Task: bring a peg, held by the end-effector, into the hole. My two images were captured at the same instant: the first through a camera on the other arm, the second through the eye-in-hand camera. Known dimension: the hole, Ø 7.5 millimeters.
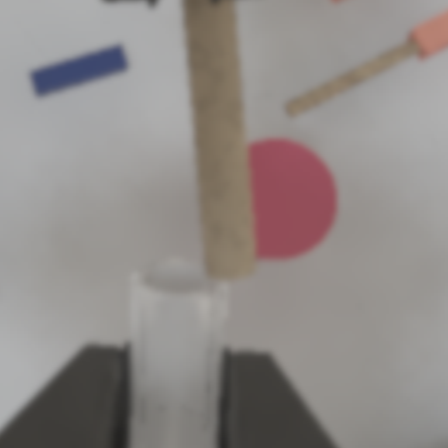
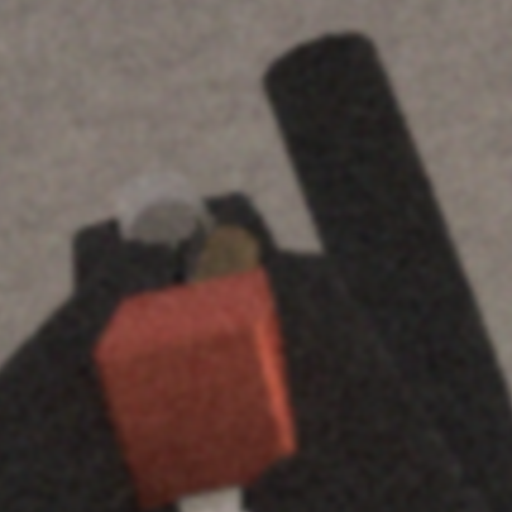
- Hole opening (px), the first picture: [179, 277]
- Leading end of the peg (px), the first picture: [230, 270]
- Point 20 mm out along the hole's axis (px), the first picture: [185, 97]
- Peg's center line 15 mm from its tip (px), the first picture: [219, 133]
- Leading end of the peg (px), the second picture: [230, 252]
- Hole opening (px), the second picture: [173, 246]
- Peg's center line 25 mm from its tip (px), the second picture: [222, 293]
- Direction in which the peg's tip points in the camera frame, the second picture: [0.04, 0.10, 0.99]
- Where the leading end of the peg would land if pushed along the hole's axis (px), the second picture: [228, 250]
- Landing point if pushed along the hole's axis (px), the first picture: [229, 286]
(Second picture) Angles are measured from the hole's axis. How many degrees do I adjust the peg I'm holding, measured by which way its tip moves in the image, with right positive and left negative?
-7°
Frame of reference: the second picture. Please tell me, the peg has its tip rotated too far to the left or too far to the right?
Too far to the right.
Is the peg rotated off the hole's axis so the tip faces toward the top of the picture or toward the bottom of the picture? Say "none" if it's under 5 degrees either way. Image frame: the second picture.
none
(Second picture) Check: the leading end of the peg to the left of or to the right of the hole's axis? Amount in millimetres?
6 mm right
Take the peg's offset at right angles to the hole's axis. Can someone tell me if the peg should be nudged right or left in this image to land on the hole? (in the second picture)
It should be nudged left.
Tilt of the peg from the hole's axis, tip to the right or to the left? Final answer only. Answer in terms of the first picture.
Right
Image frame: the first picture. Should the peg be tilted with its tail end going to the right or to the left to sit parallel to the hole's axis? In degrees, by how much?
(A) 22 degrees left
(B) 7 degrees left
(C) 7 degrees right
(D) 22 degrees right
C
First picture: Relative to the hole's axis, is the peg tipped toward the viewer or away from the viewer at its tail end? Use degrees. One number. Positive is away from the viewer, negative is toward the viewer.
2
